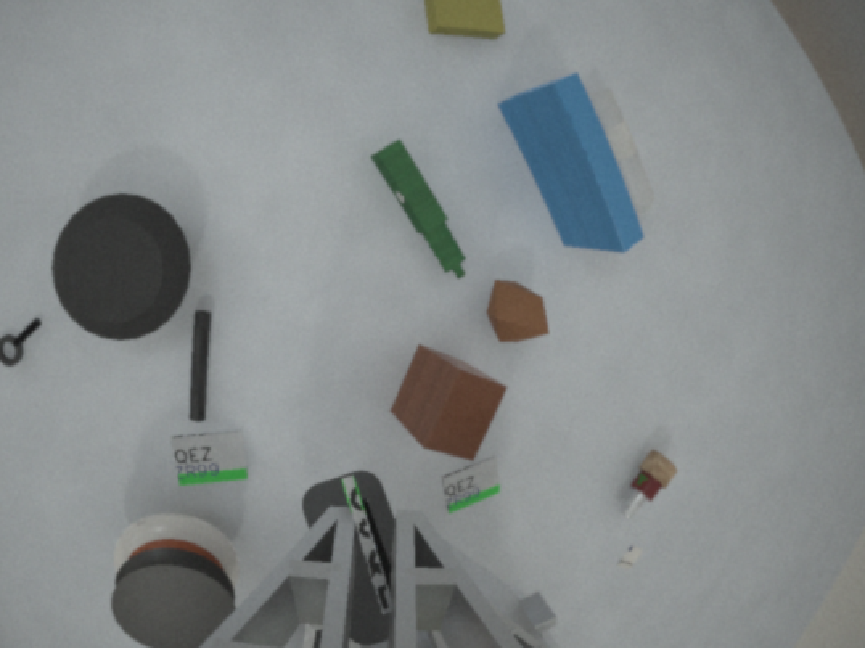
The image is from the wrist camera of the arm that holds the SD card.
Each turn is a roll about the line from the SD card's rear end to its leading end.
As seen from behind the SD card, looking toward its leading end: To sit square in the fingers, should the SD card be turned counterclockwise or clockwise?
clockwise

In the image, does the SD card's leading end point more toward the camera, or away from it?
away

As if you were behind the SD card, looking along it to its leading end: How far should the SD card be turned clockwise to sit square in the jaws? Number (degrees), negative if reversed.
20

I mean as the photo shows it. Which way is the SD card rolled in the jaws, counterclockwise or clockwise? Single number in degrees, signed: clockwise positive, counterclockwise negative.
-20
